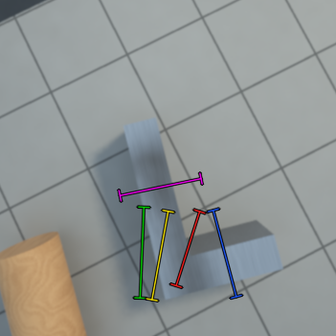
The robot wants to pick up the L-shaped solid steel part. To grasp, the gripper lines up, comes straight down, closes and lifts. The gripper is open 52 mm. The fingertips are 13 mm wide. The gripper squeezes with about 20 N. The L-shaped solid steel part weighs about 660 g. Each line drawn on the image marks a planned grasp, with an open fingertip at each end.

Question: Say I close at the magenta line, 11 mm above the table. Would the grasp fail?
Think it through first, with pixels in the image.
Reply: Open fingertips: [120, 195] and [201, 178]
Way in: clear.
The fingers overlap it by 19 mm from their tips.
Width at the pads: 18 mm
Once gripped, the pads press on it head-on.
Weight: about 660 g
Center of mass: [183, 217], 24 mm horizontally from the middle of where it's gripped
The pads can hold that.
Answer: No
